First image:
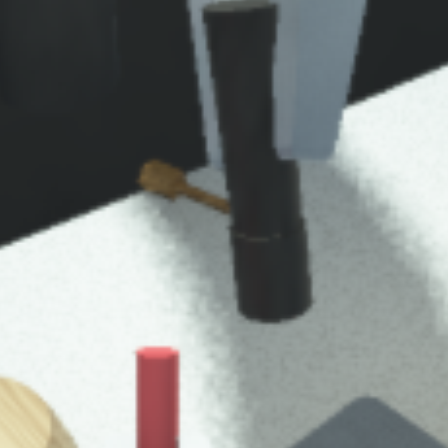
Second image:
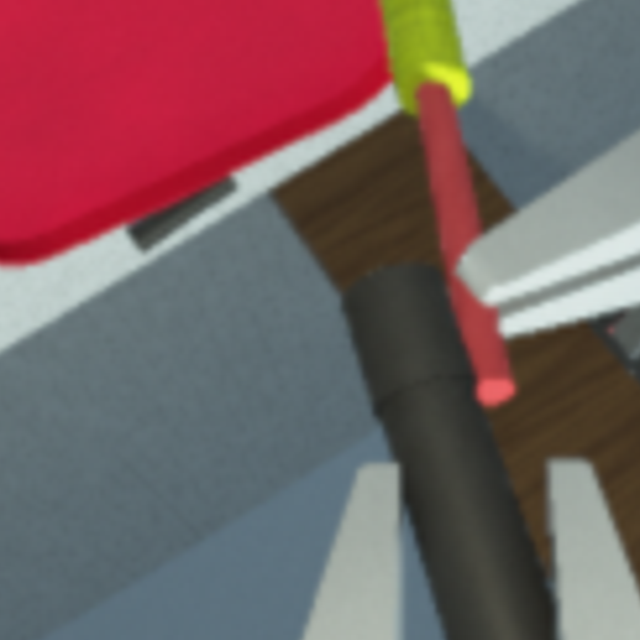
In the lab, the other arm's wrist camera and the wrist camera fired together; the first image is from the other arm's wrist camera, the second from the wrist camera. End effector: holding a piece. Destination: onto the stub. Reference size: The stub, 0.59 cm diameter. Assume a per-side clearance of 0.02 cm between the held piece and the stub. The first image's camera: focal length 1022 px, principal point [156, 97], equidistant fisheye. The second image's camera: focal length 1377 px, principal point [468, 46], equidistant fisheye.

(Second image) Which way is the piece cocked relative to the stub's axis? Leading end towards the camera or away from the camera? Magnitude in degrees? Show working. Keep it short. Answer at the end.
If it were straight, the piece would be seen about 52° from end-on
It's seen about 65° from end-on
Its rear end leans 65 - 52 = 13° away from the camera, so its leading end points towards the camera
Answer: 13 degrees towards
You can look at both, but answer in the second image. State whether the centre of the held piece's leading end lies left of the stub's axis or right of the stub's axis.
Left
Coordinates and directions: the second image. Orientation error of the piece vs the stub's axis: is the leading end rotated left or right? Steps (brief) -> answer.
Leading end at [390, 287]
30 mm back along its center line: [470, 532]
If it were straight, that would be at [424, 518]
The difference has a component of 41.5 px right
At about 9.84 px/mm, that's 41.5 / 9.84 = 4.2 mm
Its rear end leans asin(4.2 / 30) = 8° that way, so its leading end points left
Answer: Left
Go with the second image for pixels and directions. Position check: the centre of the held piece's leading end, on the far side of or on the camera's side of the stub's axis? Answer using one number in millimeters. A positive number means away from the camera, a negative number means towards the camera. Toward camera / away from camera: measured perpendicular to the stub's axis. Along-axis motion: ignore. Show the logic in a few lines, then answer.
The second image: leading end at [390, 287], stub at [490, 391]
The first image: leading end at [275, 306], stub at [156, 351]
Let g be the gap along the axis, d the offset away from the second image's camera, and s the offset to the right in the second image
s ≈ -9.7 mm
In the second image it looks -13.7 mm out along the axis: 0.84 g + 0.54 d + 0.02 s = -13.7
In the first image it looks 18.8 mm across the axis (right is positive): -0.87 d + 0.5 s = 18.8
Solving: g = 1.4 mm, d = -27.2 mm
Answer: -27.2
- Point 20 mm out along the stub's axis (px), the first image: [156, 206]
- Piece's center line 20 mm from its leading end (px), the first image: [263, 188]
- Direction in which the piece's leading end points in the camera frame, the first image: [0.13, 0.97, 0.23]
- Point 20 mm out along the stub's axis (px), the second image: [516, 524]
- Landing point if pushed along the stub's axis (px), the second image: [389, 276]
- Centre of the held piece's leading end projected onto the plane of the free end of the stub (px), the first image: [275, 317]
